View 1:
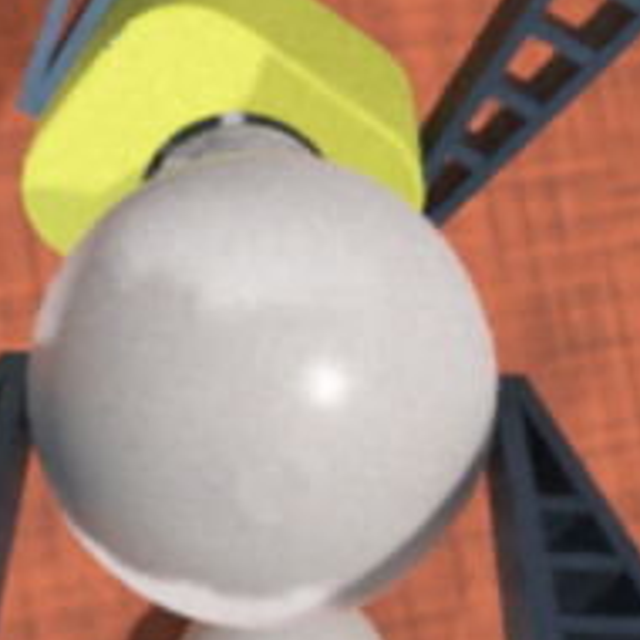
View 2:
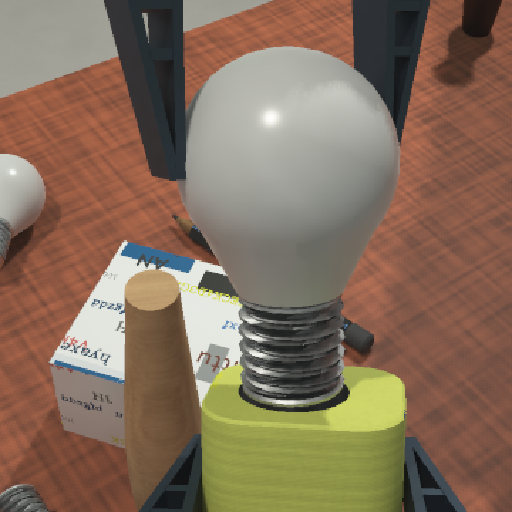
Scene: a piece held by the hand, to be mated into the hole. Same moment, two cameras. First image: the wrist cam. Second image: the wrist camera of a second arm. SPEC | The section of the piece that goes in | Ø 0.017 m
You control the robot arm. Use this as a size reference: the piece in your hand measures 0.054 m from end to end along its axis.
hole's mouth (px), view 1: (238, 207)
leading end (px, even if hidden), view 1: (241, 210)
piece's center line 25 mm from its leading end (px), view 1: (253, 319)
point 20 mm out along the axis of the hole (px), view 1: (229, 304)
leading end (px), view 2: (292, 386)
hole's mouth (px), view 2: (294, 390)
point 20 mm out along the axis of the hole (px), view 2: (295, 271)
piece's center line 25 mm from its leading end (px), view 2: (289, 238)
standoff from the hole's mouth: 0.8 mm
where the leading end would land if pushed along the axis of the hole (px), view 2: (292, 391)
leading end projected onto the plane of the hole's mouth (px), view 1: (241, 207)
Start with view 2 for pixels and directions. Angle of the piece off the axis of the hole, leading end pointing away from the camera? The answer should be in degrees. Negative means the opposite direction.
5
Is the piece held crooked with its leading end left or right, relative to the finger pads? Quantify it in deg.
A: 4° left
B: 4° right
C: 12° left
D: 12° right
B
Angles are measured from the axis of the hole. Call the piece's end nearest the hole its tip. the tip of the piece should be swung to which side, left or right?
left
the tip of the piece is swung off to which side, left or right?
right
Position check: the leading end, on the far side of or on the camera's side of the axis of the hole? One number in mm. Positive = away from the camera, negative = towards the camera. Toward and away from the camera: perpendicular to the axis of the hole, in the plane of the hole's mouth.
-0.1
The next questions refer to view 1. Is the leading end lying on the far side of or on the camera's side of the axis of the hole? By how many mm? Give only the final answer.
0.0 mm
